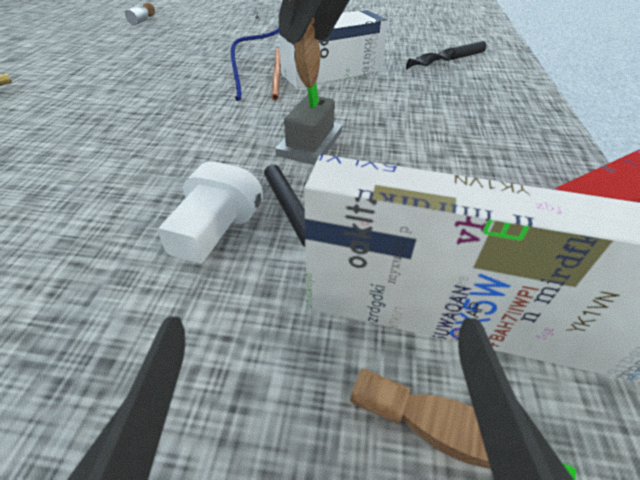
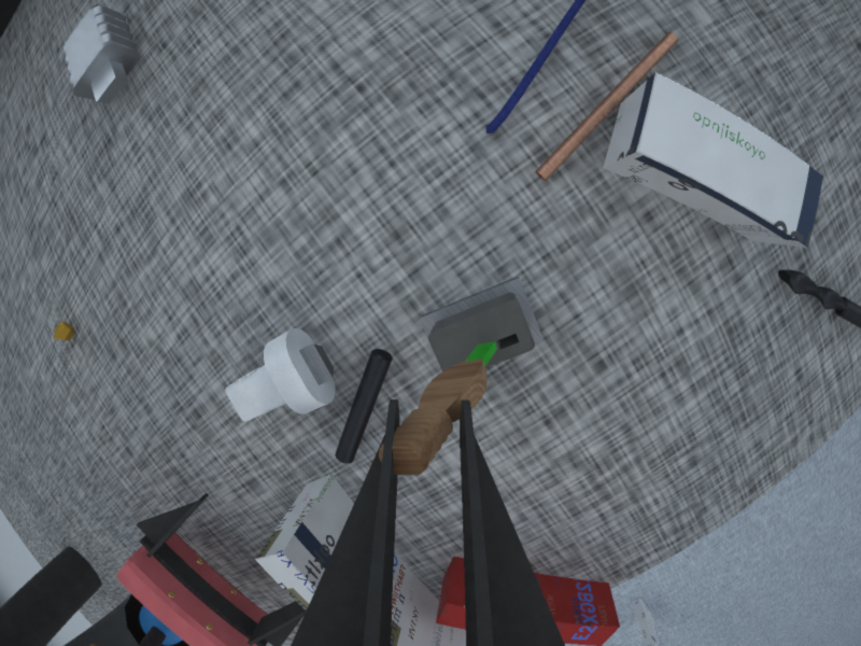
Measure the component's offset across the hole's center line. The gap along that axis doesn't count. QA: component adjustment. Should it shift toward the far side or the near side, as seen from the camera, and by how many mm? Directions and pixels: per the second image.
Near side, 0.7 mm
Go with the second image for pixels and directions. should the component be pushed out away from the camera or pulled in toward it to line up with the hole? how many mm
pulled in toward the camera, 0.7 mm
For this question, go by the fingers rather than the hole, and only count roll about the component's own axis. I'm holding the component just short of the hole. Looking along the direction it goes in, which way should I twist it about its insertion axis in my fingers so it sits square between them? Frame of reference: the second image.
Clockwise
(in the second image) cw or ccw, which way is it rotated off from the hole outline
cw
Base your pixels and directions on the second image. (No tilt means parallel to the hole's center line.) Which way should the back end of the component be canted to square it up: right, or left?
It should be canted right.
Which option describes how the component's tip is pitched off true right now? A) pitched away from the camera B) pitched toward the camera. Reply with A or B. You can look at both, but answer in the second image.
B
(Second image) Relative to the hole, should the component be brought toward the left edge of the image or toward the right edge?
It should be brought toward the right edge.
